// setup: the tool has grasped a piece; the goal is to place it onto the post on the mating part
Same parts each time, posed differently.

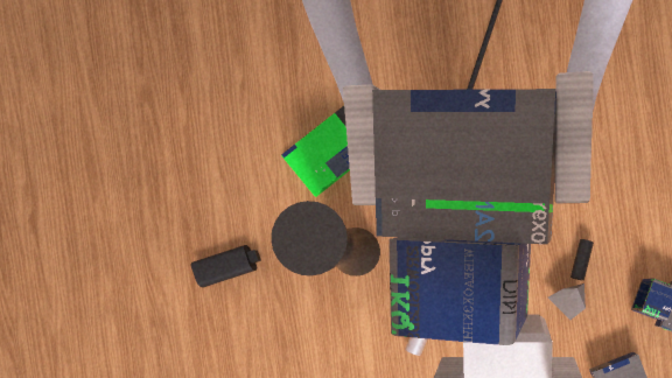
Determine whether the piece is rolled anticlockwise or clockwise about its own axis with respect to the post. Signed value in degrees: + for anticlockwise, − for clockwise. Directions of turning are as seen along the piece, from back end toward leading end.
-9.2
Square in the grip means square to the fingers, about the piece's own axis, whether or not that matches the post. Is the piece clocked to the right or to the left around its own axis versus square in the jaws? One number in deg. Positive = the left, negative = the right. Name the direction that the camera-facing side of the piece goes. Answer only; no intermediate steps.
0.0
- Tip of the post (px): (507, 323)
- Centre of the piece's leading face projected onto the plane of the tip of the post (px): (466, 333)

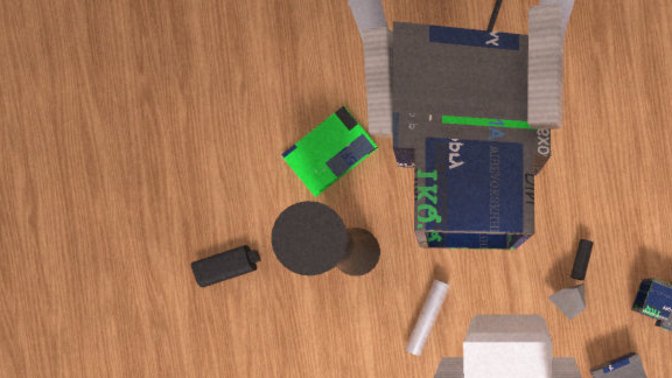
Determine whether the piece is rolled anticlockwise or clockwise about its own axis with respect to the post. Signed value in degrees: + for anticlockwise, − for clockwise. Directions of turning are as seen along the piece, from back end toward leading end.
9.0
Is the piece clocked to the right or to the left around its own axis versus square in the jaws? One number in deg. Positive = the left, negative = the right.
-24.9
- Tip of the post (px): (507, 323)
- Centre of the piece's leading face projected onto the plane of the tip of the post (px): (473, 322)

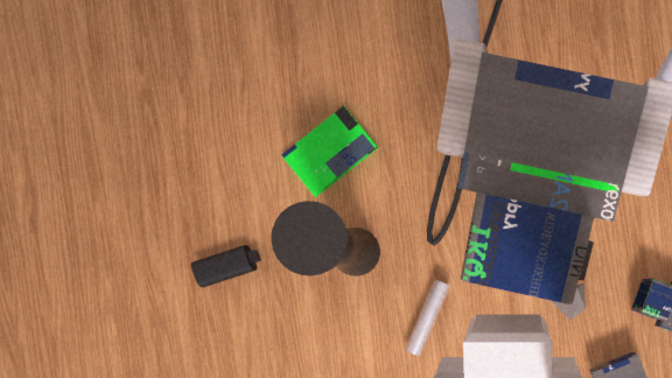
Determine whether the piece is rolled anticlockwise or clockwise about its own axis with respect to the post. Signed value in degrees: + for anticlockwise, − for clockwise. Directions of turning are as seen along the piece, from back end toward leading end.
-3.7
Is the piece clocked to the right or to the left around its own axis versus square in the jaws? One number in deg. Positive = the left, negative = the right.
0.0
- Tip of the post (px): (507, 323)
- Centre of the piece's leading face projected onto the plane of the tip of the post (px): (518, 320)

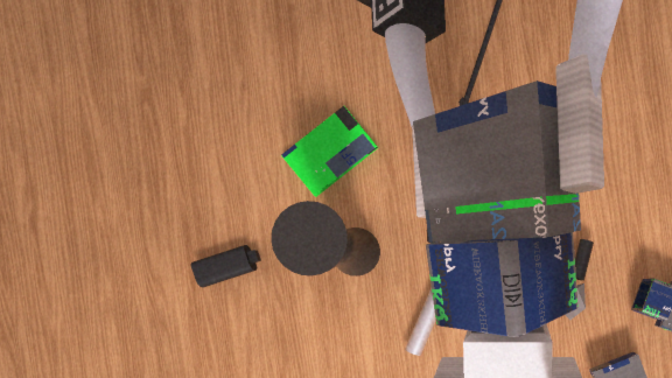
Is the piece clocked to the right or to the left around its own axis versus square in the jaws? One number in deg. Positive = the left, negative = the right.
0.7
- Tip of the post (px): (507, 323)
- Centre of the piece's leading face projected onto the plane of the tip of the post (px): (508, 325)

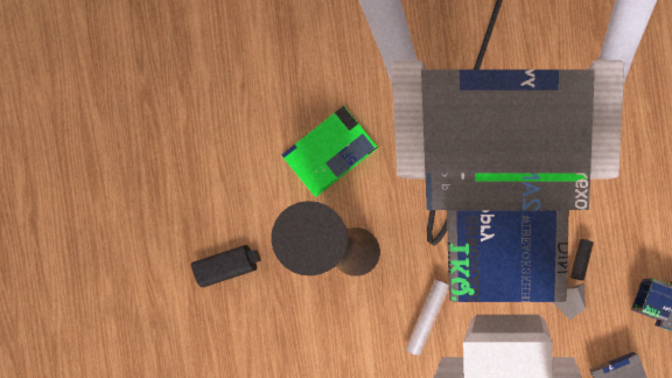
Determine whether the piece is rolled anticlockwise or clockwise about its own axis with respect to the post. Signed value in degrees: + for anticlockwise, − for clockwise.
0.0
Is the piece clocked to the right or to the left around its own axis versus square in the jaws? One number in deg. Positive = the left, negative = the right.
0.0
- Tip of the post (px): (507, 323)
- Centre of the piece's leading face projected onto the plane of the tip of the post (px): (507, 323)

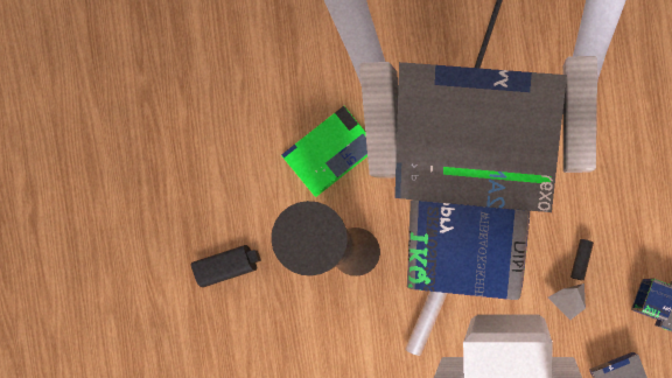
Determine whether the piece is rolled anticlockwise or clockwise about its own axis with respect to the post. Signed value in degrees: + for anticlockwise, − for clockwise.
-4.0
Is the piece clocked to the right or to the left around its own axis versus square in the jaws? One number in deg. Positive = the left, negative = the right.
4.0
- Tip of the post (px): (507, 323)
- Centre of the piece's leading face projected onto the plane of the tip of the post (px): (471, 320)

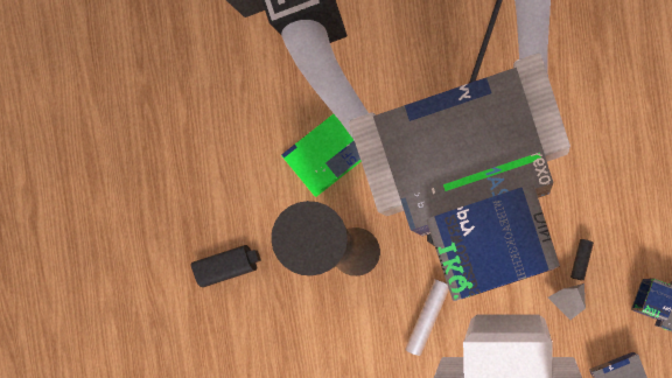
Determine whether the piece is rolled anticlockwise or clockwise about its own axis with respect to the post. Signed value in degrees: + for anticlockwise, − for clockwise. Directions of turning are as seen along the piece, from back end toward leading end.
0.4
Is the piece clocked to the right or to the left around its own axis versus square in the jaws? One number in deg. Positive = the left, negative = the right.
-1.6
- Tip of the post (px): (507, 323)
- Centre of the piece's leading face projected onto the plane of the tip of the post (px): (507, 319)

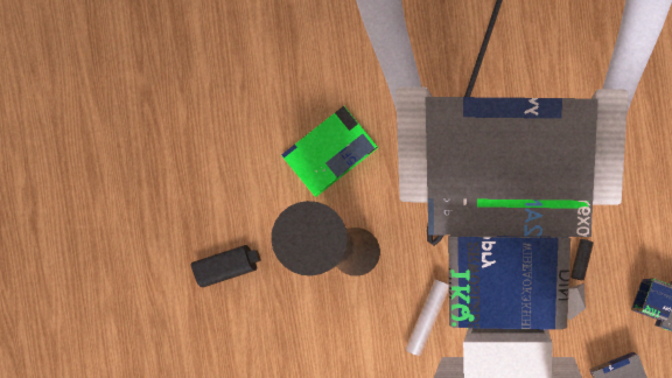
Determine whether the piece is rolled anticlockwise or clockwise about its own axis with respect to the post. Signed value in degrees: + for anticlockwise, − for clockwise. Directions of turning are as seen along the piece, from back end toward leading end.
-0.6
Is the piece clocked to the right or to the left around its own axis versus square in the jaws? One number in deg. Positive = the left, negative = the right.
0.0
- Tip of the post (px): (507, 323)
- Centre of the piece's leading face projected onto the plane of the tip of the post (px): (508, 325)
